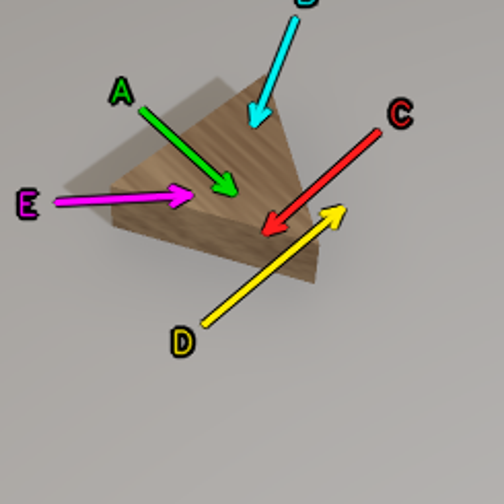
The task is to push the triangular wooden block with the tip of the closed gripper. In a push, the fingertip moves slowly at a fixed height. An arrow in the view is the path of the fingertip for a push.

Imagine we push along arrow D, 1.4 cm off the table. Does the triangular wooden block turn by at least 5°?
Yes
